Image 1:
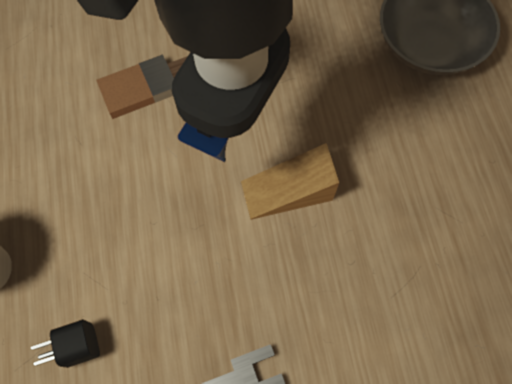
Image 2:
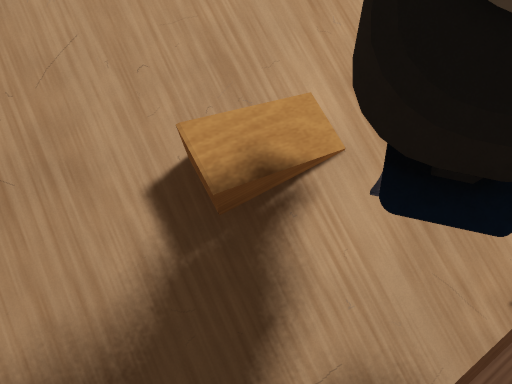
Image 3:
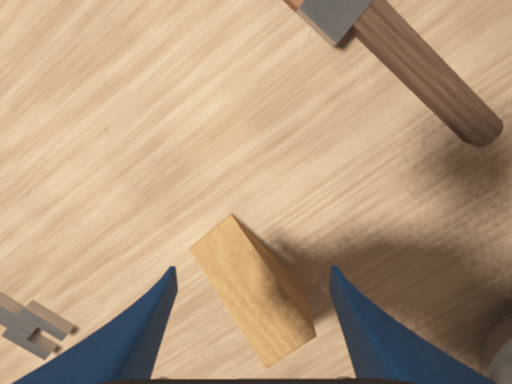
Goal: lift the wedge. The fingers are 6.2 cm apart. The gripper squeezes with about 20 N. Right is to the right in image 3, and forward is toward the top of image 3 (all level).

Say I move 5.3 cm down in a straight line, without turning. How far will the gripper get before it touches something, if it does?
All the way
